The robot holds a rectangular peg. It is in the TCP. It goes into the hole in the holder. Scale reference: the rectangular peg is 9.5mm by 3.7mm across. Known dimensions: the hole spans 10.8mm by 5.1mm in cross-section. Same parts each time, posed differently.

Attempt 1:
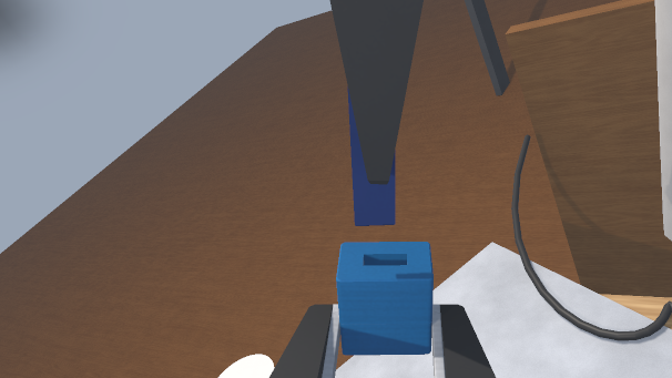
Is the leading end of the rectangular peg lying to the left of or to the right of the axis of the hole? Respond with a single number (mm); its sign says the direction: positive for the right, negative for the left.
-2

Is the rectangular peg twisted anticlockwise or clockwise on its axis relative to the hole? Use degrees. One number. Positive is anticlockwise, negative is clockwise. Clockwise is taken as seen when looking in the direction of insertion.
3

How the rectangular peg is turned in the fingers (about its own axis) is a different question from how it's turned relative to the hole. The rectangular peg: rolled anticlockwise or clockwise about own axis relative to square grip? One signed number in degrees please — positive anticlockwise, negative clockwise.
5
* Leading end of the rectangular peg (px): [374, 222]
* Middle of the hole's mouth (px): [385, 259]
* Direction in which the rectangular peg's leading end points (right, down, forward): [-0.01, 0.82, 0.57]

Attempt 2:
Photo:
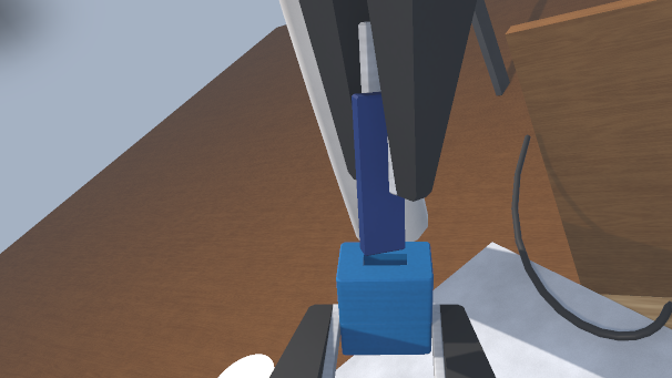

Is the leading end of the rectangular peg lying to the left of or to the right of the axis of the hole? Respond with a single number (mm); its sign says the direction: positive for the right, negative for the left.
-1

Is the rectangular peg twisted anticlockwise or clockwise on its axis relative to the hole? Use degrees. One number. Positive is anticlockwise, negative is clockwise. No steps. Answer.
20

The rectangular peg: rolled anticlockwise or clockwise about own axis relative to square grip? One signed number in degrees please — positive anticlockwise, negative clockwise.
-22
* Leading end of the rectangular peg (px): [382, 250]
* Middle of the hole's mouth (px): [385, 259]
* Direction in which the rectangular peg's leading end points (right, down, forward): [0.02, 0.89, 0.46]

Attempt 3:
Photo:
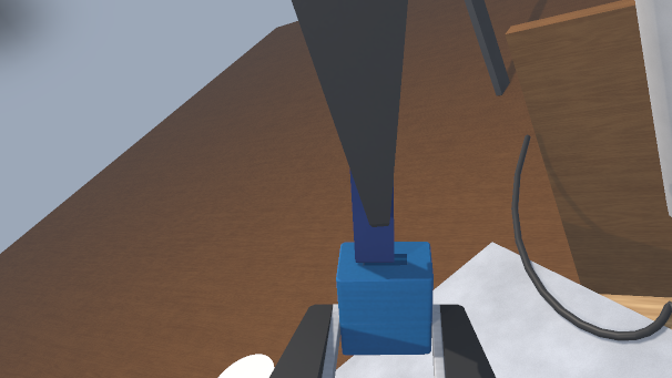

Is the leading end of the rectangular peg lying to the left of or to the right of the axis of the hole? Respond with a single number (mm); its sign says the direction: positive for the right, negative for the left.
-2

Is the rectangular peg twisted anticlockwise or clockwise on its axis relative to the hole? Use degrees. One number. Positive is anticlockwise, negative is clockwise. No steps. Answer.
0

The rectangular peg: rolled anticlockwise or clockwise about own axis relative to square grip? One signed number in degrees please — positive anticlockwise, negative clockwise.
-1
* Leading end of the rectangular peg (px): [375, 259]
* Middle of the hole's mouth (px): [385, 259]
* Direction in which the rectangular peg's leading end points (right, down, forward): [0.00, 0.83, 0.56]

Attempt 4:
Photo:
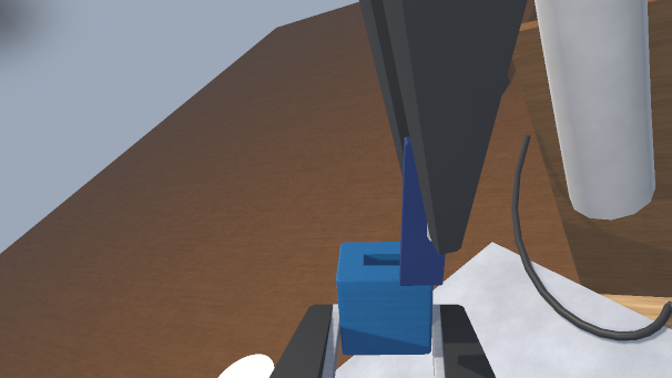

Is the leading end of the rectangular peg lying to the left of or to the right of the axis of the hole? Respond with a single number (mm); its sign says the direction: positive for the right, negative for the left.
8

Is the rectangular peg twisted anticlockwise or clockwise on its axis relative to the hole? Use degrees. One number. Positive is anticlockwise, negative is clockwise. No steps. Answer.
3

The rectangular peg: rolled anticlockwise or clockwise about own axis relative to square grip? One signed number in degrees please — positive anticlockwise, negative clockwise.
-12
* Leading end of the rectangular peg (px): [420, 281]
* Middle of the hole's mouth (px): [385, 259]
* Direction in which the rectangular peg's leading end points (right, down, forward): [-0.03, 0.79, 0.61]

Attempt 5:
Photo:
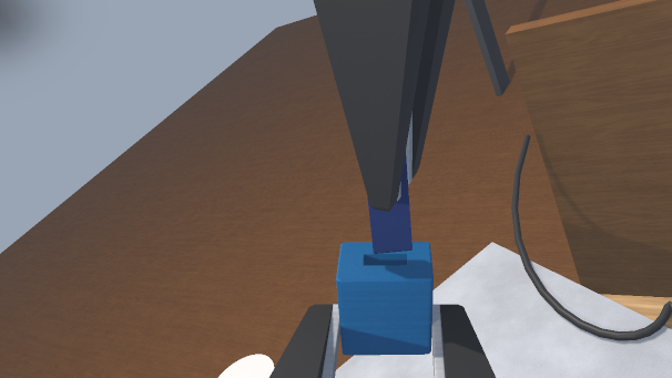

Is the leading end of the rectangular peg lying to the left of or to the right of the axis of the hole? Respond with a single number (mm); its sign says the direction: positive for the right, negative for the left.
2

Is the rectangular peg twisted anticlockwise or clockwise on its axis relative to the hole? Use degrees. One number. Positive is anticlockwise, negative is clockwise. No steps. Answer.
3

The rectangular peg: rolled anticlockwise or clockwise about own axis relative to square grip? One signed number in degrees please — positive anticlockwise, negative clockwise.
22
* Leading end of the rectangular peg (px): [392, 249]
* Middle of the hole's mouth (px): [385, 259]
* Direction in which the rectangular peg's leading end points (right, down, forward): [0.07, 0.89, 0.46]

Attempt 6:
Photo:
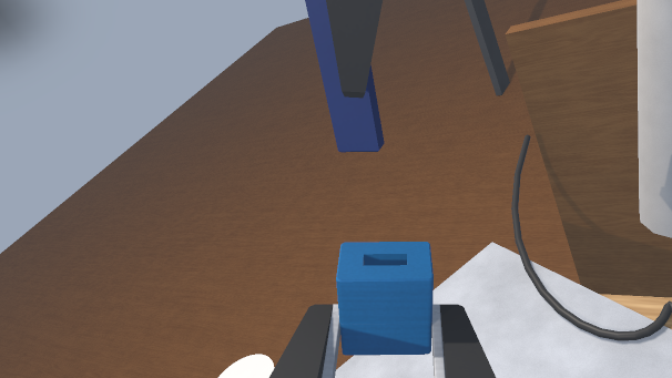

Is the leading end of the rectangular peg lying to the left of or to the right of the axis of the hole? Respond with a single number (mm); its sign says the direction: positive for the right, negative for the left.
-5

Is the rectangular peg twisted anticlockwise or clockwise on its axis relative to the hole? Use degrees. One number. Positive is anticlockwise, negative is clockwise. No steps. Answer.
-17

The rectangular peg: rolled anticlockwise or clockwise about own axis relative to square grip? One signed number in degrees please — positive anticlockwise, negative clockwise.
-17
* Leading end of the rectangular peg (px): [361, 149]
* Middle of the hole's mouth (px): [385, 259]
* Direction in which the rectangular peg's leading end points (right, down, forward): [0.14, 0.82, 0.56]

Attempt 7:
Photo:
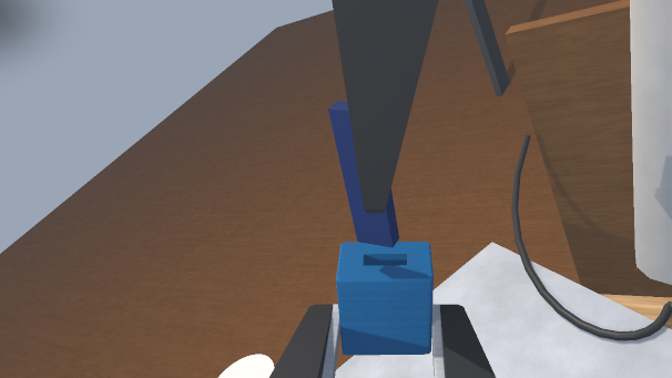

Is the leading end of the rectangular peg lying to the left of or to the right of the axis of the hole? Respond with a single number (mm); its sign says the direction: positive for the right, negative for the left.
-1

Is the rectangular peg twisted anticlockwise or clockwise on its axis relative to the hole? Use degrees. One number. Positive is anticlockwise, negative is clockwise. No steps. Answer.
-25

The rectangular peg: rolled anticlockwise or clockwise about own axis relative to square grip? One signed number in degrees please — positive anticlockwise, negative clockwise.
-26
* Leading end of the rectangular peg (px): [378, 241]
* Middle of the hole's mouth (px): [385, 259]
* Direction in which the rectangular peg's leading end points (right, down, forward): [0.13, 0.77, 0.62]
